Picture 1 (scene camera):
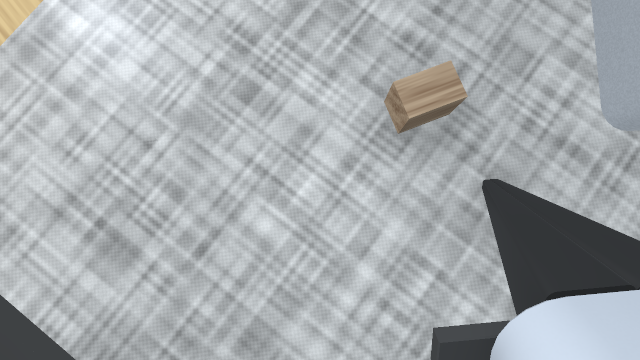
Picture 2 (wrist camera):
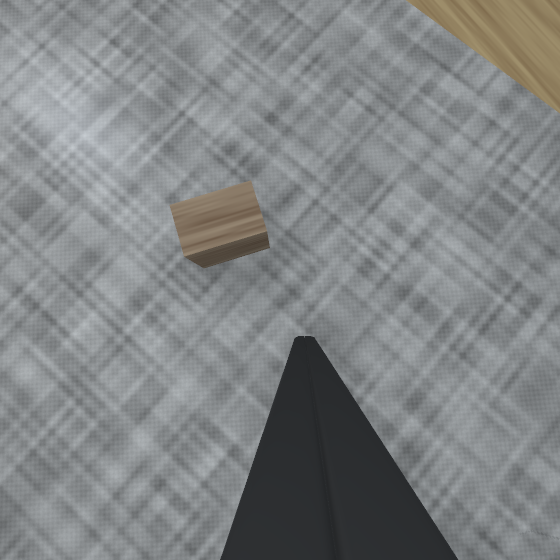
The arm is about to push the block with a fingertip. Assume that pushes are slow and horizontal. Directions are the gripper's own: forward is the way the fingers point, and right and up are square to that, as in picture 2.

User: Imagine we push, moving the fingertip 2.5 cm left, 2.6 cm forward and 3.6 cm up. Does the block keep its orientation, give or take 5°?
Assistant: No
